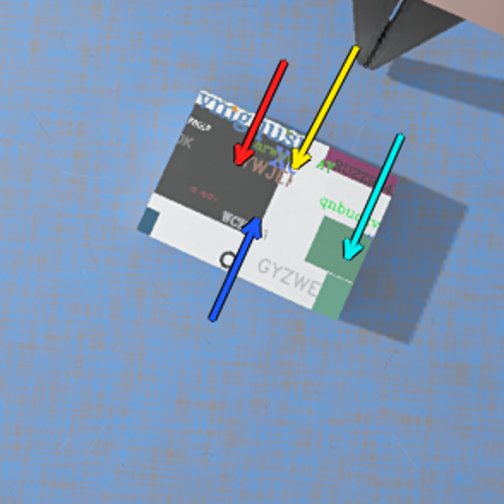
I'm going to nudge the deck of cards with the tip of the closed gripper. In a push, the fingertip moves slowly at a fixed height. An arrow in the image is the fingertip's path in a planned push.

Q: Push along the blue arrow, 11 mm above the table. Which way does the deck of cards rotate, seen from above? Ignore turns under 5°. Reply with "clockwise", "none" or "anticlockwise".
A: none
